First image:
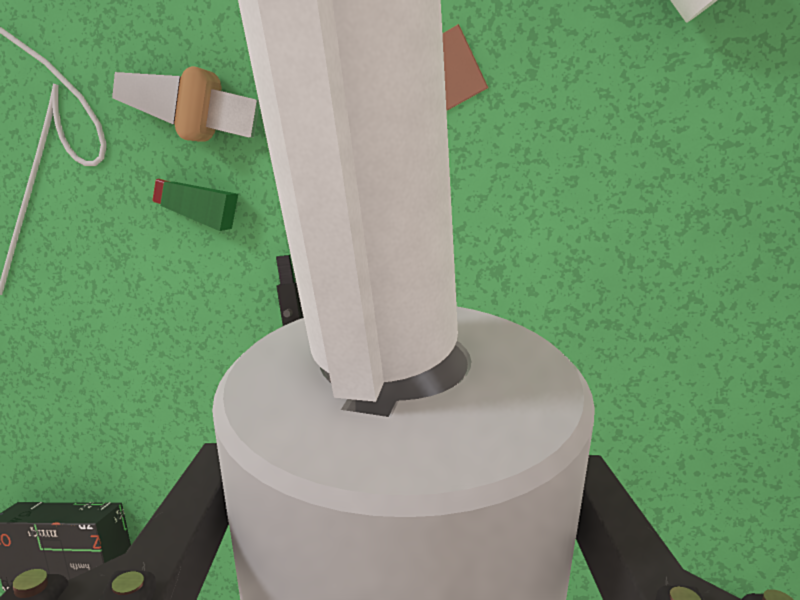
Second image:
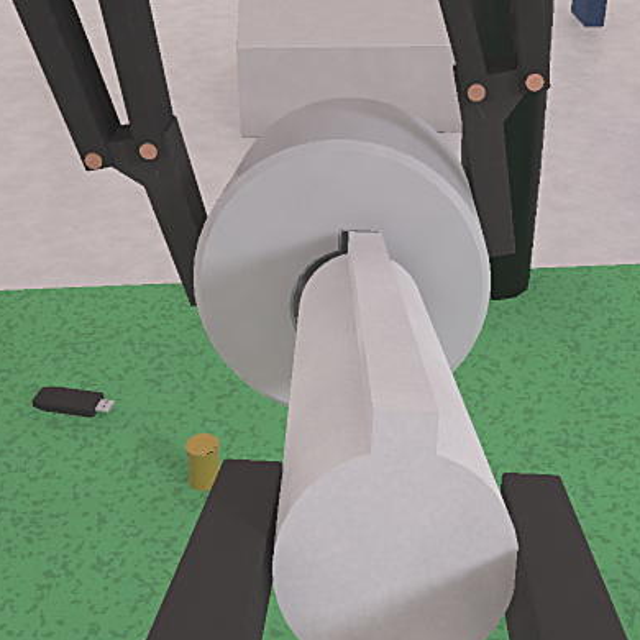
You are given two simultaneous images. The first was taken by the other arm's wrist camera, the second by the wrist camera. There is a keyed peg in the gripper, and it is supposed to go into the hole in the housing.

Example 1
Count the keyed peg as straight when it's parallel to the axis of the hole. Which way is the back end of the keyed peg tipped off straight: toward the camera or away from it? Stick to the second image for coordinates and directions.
The back end is tipped toward the camera.
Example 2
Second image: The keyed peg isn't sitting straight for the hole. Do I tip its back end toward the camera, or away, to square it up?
Away
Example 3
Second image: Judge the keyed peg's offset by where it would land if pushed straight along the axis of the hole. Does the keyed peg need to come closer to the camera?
No.
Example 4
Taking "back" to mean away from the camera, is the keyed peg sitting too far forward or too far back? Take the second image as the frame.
too far forward
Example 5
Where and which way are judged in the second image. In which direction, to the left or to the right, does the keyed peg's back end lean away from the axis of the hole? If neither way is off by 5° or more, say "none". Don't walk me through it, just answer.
none
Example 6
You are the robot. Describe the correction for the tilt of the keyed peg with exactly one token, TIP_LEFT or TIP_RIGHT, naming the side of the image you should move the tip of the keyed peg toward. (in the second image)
TIP_RIGHT
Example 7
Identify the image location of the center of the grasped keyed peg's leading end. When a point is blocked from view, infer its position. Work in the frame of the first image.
x=383, y=335
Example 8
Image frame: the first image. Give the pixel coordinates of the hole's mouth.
x=395, y=358
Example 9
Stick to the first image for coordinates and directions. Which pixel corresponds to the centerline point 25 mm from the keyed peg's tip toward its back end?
x=370, y=227
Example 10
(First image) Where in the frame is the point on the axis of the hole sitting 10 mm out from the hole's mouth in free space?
x=395, y=317
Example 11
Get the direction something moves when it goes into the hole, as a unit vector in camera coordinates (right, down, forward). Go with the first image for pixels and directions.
[0.00, 0.91, 0.41]
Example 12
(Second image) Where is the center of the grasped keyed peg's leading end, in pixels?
x=360, y=312
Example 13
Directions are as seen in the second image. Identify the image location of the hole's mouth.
x=353, y=308
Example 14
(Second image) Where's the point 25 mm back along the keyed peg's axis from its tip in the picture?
x=364, y=339
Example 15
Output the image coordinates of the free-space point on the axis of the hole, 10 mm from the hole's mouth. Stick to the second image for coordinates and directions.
x=351, y=324
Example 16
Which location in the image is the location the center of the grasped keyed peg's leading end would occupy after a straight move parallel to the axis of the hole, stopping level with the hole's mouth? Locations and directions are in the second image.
x=361, y=303
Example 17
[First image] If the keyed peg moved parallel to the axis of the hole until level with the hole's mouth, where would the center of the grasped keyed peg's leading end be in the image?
x=384, y=361
